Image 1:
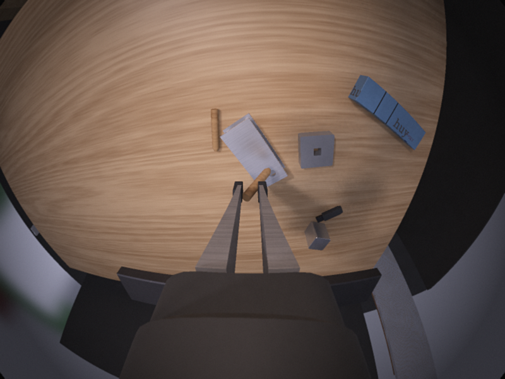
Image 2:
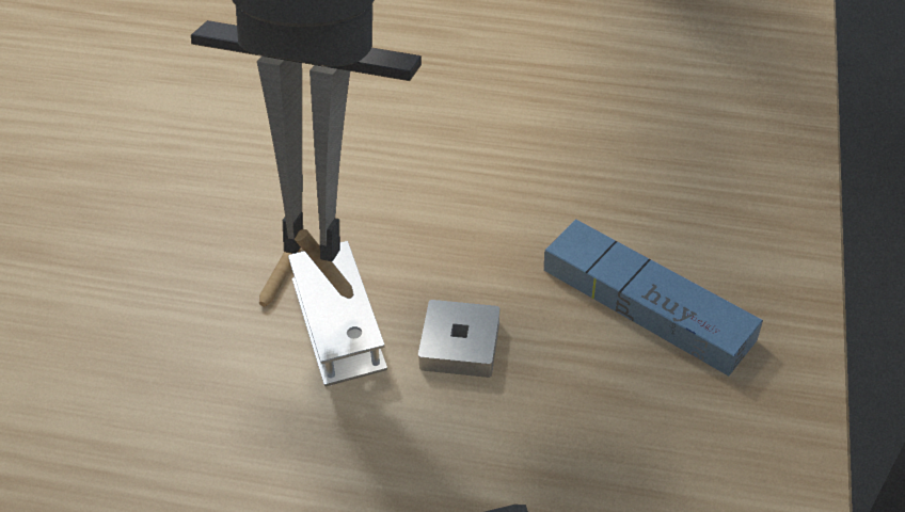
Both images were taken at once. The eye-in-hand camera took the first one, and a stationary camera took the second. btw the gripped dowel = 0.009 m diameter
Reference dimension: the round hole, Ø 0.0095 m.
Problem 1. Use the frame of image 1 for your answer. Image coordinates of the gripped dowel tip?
x=268, y=169
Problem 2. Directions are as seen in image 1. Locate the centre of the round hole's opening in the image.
x=272, y=173
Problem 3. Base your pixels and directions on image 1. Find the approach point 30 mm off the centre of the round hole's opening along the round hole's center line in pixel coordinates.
x=274, y=187
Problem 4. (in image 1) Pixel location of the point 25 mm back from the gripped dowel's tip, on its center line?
x=259, y=181
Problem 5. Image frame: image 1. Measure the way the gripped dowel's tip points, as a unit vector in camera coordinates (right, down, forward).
[0.45, -0.55, 0.70]
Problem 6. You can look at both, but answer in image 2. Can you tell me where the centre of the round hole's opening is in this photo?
x=354, y=332
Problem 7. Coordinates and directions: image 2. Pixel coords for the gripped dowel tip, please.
x=350, y=296
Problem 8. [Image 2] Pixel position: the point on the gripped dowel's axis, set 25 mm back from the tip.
x=328, y=268
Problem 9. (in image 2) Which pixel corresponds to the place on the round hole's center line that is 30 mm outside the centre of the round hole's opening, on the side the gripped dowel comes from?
x=350, y=300
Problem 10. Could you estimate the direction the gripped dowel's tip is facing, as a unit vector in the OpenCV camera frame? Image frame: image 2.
[0.46, 0.66, 0.60]
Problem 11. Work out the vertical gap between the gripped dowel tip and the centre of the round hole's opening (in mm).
16
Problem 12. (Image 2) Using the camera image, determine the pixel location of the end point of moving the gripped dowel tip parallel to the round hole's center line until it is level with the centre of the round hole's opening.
x=352, y=312
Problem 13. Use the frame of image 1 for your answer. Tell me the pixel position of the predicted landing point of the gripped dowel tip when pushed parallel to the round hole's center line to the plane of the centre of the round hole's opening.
x=267, y=163
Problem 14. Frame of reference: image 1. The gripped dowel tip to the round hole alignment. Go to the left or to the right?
right
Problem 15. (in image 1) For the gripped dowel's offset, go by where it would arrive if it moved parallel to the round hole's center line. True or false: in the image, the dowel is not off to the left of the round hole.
False
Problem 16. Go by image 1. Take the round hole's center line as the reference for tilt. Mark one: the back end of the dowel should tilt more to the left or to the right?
right
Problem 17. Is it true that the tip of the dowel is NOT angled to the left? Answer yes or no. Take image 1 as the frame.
yes
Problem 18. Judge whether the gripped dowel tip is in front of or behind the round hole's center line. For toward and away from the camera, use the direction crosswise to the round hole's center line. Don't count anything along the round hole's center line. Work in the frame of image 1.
in front
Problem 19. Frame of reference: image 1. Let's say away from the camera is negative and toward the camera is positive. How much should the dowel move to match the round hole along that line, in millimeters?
-15 mm
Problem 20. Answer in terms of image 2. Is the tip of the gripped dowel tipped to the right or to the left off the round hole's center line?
right
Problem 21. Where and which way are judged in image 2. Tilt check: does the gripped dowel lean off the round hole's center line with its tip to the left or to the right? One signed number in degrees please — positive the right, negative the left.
25
